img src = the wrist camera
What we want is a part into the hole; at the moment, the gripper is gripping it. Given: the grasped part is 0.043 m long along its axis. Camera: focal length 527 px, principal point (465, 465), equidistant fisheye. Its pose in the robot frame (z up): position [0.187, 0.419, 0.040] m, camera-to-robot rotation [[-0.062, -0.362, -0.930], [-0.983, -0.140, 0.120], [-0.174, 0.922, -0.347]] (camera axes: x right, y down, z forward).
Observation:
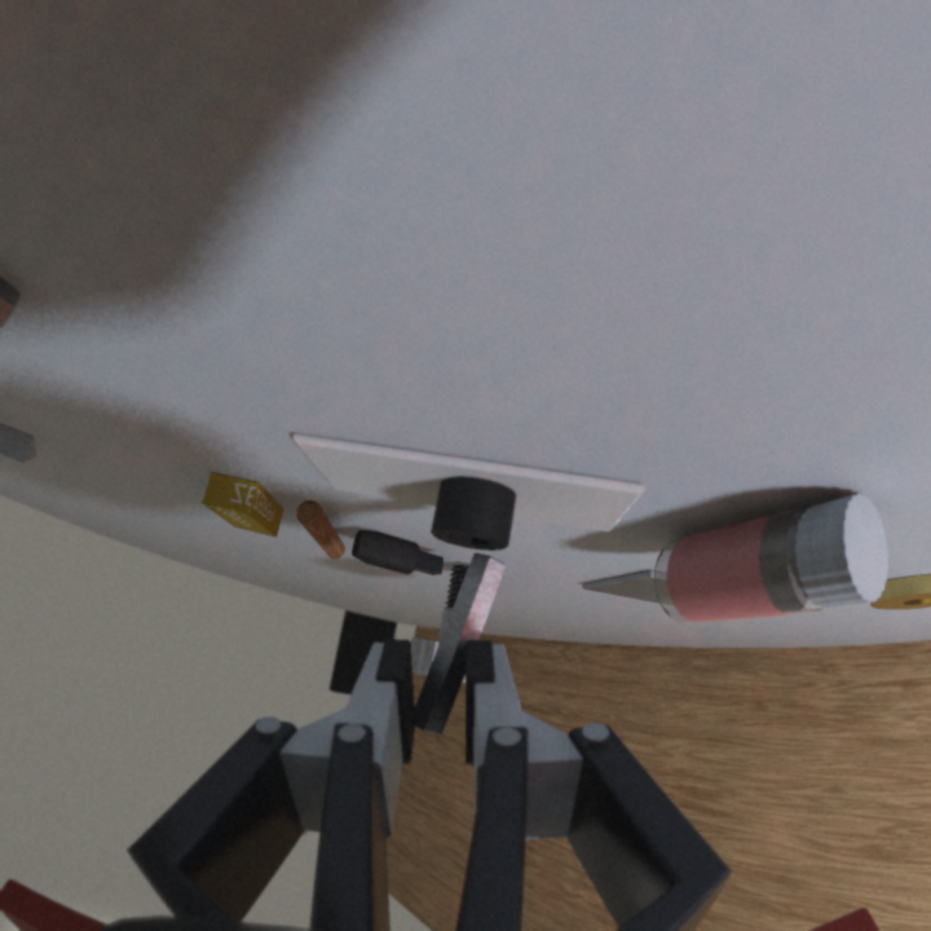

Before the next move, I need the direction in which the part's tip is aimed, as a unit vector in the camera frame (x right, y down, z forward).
[0.35, -0.88, 0.33]
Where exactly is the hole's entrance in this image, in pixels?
(469, 540)
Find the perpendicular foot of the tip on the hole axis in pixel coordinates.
(467, 548)
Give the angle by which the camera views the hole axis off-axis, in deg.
78°
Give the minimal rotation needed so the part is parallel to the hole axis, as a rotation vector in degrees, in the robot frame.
[10, 0, 0]
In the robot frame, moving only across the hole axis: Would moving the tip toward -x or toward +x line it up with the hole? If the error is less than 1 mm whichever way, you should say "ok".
+x
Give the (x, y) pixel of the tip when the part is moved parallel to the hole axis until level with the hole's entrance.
(491, 551)
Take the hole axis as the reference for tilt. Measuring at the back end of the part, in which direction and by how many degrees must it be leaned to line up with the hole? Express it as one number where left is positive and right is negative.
-10°
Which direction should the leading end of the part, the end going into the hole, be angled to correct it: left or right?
left
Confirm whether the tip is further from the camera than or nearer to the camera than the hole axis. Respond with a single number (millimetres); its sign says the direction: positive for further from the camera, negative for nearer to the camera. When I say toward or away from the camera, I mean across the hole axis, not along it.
7.8
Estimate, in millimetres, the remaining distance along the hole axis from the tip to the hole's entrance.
1.8 mm
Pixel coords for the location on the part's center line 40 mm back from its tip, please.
(430, 716)
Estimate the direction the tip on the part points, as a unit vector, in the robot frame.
[-0.01, -0.18, -0.98]
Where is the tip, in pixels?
(490, 559)
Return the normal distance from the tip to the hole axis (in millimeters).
9.6 mm
